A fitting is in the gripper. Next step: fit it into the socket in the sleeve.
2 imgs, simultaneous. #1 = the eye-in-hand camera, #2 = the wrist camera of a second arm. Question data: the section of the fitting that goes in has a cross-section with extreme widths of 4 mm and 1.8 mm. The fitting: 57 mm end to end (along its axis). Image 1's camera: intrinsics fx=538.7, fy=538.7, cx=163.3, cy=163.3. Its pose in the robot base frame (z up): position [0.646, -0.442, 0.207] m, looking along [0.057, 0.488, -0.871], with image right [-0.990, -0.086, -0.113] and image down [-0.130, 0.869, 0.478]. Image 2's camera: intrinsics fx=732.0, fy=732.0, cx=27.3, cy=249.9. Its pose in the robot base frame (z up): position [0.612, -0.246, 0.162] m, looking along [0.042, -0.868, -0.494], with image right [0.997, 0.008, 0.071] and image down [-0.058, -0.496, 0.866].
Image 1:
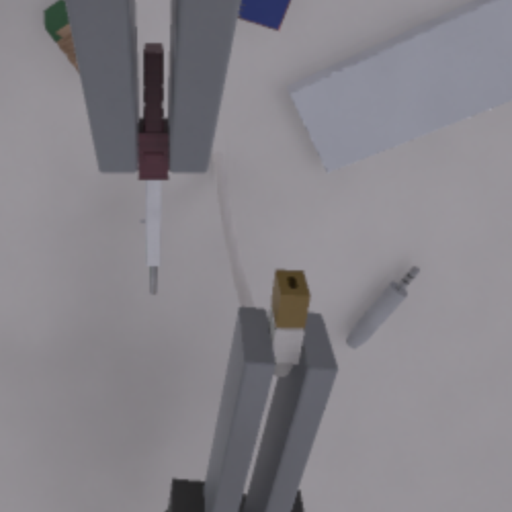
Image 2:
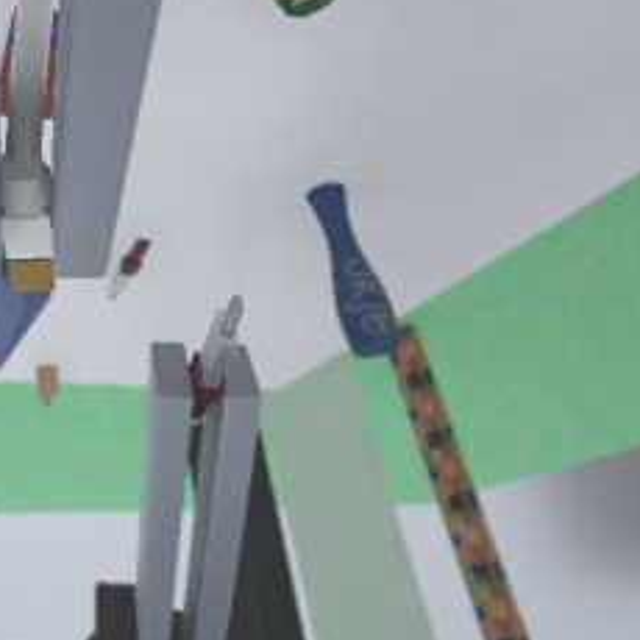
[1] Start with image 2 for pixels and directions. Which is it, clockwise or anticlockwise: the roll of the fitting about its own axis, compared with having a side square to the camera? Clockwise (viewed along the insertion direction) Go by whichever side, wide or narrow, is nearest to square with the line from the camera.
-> clockwise
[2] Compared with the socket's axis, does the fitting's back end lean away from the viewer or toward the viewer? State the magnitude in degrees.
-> 0 deg
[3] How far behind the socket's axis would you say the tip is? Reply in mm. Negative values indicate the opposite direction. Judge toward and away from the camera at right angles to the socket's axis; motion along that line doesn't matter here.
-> -1
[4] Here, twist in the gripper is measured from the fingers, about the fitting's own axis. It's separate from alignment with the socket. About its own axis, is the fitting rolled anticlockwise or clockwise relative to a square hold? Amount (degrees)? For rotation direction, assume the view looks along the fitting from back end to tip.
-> Unclear from this view: probably between 8 deg clockwise and 23 deg anticlockwise. A closer look or another angle would help.
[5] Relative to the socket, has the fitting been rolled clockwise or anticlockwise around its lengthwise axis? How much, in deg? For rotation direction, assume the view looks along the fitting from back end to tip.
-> Can't tell exactly from this view: somewhere between 13 deg clockwise and 18 deg anticlockwise. I'd look again from closer, or from another side.
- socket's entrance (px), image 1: (292, 282)
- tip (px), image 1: (153, 289)
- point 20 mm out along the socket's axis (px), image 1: (303, 214)
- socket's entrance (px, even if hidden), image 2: (34, 266)
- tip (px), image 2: (237, 304)
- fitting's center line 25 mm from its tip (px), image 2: (214, 358)
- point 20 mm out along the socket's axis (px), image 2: (40, 314)
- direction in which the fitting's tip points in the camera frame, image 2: [-0.07, -0.49, -0.87]
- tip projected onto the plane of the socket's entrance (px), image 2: (240, 298)
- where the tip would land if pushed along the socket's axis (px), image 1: (153, 297)
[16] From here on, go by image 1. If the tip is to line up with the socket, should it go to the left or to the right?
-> right
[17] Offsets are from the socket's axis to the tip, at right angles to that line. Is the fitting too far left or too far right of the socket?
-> left
